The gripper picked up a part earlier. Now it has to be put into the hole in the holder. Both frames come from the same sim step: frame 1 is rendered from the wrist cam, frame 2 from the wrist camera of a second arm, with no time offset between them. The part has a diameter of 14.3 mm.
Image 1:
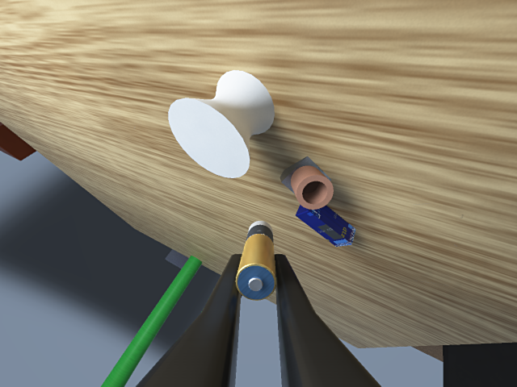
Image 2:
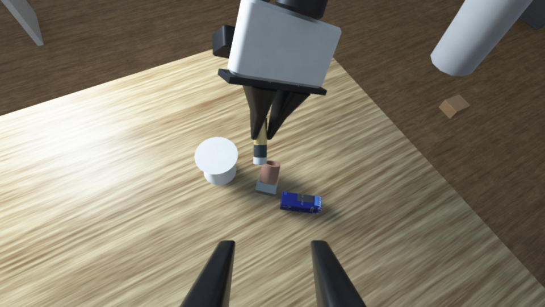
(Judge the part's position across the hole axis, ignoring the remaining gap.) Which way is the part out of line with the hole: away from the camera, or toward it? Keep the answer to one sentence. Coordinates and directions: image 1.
It is out of line away from the camera.
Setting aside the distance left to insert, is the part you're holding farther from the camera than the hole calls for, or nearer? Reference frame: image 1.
Farther
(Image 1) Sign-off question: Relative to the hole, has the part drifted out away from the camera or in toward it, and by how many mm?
Out away from the camera, 10.1 mm
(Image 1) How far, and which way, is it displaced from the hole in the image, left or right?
37.3 mm left
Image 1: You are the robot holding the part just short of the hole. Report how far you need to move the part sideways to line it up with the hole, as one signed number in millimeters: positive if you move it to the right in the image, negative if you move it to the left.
+37.3 mm
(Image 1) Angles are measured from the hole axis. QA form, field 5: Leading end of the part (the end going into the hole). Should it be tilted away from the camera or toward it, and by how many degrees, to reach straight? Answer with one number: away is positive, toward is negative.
-12.5°
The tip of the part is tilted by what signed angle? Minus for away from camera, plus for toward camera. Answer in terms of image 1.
-12.5°
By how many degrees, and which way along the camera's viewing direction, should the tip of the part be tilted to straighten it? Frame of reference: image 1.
12.5° toward the camera
